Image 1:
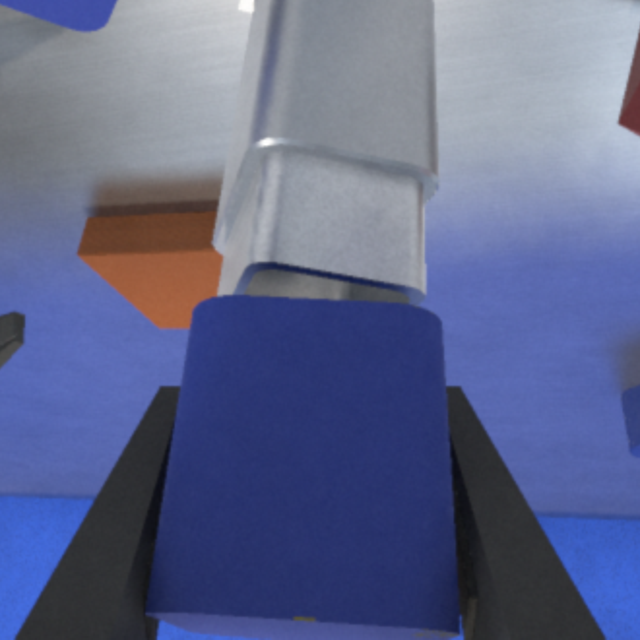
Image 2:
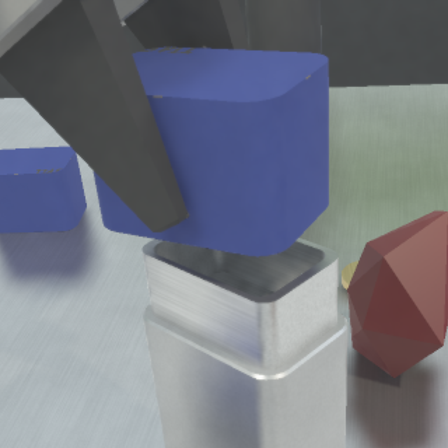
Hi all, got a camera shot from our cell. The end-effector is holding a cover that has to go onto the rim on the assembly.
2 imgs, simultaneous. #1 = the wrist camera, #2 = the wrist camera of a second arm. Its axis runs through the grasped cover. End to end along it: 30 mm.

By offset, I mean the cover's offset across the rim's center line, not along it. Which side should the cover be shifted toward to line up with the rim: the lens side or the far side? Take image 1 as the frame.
the far side

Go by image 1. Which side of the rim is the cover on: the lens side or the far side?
the lens side

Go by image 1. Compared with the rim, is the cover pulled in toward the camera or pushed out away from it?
Pulled in

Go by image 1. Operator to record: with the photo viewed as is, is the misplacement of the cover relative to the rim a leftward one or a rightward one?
Rightward

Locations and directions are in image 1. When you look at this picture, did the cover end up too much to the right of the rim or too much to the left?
right

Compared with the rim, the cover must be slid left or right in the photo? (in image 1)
Left
